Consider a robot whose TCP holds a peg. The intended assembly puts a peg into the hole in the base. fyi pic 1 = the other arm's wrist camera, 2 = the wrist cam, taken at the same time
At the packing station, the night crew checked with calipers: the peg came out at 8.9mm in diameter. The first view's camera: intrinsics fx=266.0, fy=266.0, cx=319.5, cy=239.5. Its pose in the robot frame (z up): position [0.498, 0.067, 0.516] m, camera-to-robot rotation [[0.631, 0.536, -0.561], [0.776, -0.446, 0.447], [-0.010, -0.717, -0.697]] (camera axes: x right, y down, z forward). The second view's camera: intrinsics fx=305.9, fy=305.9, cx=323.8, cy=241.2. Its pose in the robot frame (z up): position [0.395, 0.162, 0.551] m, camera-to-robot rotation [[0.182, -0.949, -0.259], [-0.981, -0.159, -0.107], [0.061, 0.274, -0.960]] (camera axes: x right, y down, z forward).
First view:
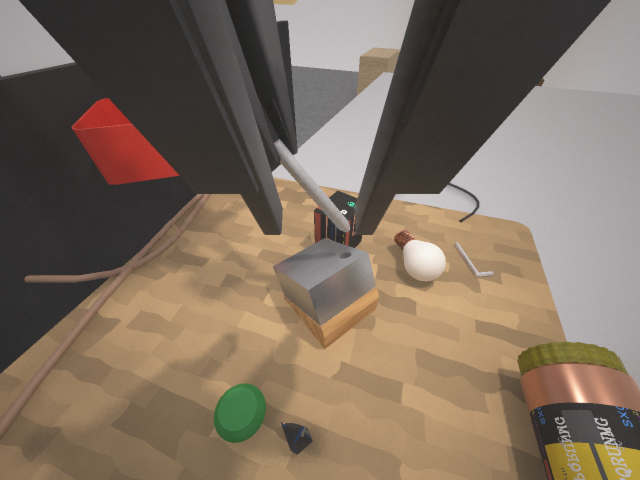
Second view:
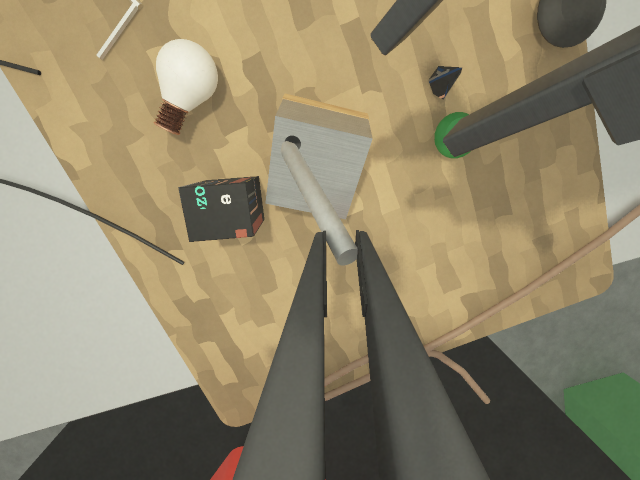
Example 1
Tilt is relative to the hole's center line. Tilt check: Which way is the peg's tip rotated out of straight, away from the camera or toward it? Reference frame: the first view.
The tip is rotated 11° away from the camera.
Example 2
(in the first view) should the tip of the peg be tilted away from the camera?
no
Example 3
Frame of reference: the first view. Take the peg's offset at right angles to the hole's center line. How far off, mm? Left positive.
-6.4 mm
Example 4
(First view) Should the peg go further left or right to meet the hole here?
left
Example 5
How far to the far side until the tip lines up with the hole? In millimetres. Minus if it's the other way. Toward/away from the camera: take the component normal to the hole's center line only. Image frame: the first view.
5.9
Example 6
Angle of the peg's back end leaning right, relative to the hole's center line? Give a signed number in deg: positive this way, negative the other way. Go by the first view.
-22
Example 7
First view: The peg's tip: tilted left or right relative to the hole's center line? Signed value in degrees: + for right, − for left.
22
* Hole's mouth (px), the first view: (345, 255)
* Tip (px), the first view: (347, 229)
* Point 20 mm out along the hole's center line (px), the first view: (339, 232)
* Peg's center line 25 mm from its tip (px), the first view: (327, 206)
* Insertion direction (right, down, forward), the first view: [0.27, 0.88, 0.39]
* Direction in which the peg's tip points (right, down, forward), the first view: [0.61, 0.63, 0.48]
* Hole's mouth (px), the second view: (292, 143)
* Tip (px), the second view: (286, 145)
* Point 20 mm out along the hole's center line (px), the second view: (288, 158)
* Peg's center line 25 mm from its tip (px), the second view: (301, 173)
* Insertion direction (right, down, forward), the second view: [0.03, -0.65, 0.76]
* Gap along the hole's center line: 22.6 mm
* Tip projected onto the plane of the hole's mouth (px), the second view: (291, 128)
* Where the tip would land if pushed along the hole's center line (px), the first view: (354, 256)
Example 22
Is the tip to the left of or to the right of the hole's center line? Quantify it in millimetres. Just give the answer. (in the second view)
3.1 mm left
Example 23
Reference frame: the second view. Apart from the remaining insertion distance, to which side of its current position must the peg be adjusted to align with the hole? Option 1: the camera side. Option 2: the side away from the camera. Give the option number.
2
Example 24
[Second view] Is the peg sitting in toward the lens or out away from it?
in
